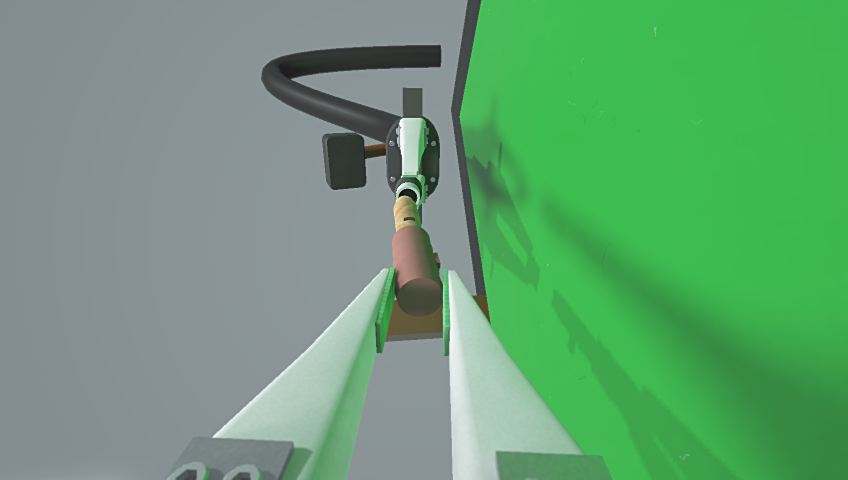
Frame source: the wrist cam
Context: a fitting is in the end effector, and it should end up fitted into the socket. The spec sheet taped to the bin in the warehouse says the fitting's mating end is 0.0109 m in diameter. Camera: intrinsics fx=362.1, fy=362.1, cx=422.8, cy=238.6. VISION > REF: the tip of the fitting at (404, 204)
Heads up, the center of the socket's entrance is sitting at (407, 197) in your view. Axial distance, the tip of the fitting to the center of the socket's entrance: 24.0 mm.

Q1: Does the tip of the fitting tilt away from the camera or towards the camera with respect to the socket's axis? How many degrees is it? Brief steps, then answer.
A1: Tip at (404, 204)
50 mm back along its center line: (410, 241)
If it were straight, that would be at (400, 237)
The difference has a component of 2.7 px away from the camera
At about 1.98 px/mm, that's 2.7 / 1.98 = 1.4 mm
Its back end leans asin(1.4 / 50) = 2° that way, so its tip points towards the camera
Answer: towards, 2 degrees

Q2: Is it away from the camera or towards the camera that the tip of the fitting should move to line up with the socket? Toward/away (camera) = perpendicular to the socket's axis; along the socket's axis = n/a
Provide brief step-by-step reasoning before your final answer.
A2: Tip at (404, 204), socket at (407, 197)
Gap along the axis ≈ 24.0 mm
Pushed straight in, it lands at (406, 192)
Its miss has a component of 4.7 px towards the camera
Scale that way ≈ 1.48 px/mm
Offset = 4.7 / 1.48 = 3.2 mm
Answer: away

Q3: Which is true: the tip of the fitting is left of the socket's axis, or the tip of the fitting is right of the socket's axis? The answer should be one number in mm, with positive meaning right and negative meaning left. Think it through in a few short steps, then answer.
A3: Tip at (404, 204), socket at (407, 197)
Gap along the axis ≈ 24.0 mm
Pushed straight in, it lands at (406, 192)
Its miss has a component of 2.2 px left
Scale that way ≈ 1.54 px/mm
Offset = 2.2 / 1.54 = 1.4 mm
Answer: -1.4

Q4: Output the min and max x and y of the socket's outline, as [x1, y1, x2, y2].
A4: [398, 188, 417, 206]

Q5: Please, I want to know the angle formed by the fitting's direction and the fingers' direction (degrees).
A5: 9 degrees

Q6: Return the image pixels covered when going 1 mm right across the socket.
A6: 1.5

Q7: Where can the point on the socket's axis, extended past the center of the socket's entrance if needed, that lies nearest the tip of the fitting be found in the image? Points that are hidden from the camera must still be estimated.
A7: (406, 209)
